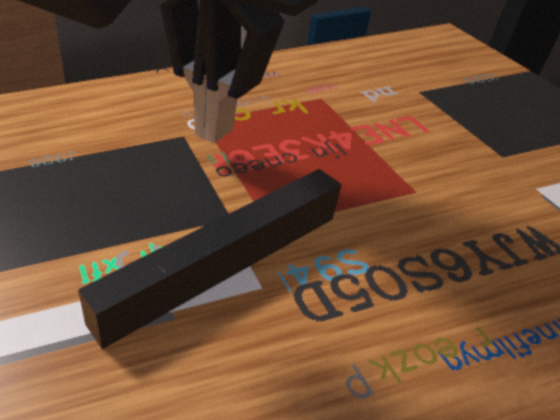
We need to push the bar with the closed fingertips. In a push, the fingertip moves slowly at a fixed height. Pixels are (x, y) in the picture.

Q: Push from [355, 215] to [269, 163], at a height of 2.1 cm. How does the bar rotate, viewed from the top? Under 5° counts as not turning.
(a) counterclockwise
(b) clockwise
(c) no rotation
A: a
